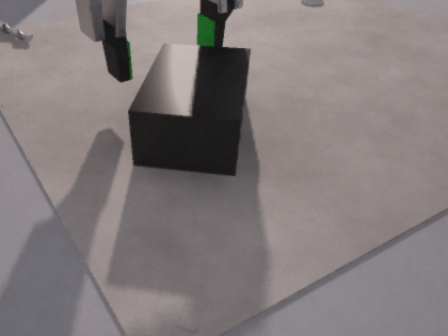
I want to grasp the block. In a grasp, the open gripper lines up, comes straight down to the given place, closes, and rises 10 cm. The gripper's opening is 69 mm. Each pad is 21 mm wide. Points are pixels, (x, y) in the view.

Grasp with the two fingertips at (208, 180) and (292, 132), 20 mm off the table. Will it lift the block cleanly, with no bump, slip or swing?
No.
